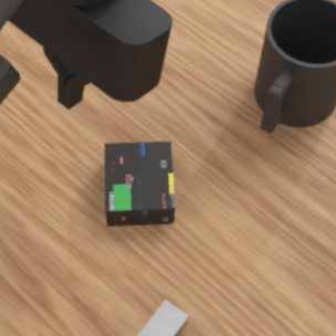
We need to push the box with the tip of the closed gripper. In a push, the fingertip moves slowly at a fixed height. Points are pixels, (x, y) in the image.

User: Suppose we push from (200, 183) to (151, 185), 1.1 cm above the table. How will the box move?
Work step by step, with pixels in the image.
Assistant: In the image, it goes mostly left.
The center of mass is at (139, 183).
The push's line passes through the center of mass.
Pushing left, through the center of mass, slides it with almost no turn.
Answer: It slides along with almost no turn.
